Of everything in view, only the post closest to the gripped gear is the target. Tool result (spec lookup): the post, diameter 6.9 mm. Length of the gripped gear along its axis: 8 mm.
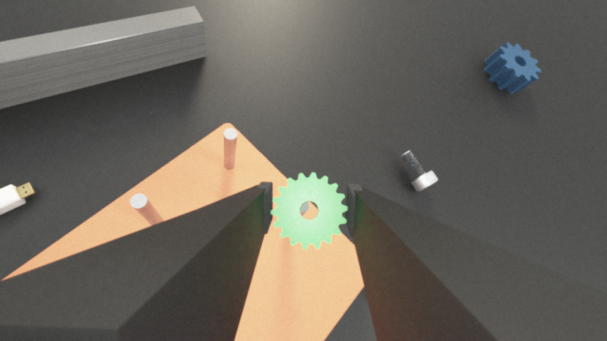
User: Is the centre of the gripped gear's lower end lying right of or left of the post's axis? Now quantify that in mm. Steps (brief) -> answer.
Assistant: Leading end at (309, 210), post at (303, 205)
Gap along the axis ≈ 11.5 mm
Pushed straight on, it lands at (303, 216)
Its miss has a component of 0.4 px right
Scale that way ≈ 1.92 px/mm
Offset = 0.4 / 1.92 = 0.2 mm
Final answer: Right, 0.2 mm
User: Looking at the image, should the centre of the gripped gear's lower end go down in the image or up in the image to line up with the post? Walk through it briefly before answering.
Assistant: Leading end at (309, 210), post at (303, 205)
Gap along the axis ≈ 11.5 mm
Pushed straight on, it lands at (303, 216)
Its miss has a component of 10.6 px down in the image
Scale that way ≈ 1.92 px/mm
Offset = 10.6 / 1.92 = 5.5 mm
Final answer: Up
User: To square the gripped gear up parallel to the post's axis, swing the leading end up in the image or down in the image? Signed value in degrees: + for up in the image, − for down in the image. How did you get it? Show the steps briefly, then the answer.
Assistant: Leading end at (309, 210)
10 mm back along its center line: (309, 210)
If it were straight, that would be at (314, 204)
The difference has a component of 5.6 px down in the image
At about 2.21 px/mm, that's 5.6 / 2.21 = 2.5 mm
Its upper end leans asin(2.5 / 10) = 14° that way, so its leading end points up in the image
Final answer: -14
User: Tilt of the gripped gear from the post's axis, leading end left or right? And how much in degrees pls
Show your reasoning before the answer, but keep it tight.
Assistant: Leading end at (309, 210)
10 mm back along its center line: (309, 210)
If it were straight, that would be at (314, 204)
The difference has a component of 5.4 px left
At about 2.21 px/mm, that's 5.4 / 2.21 = 2.4 mm
Its upper end leans asin(2.4 / 10) = 14° that way, so its leading end points right
Final answer: Right, 14°
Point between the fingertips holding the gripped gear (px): (309, 201)
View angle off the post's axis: 21°
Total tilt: 21°
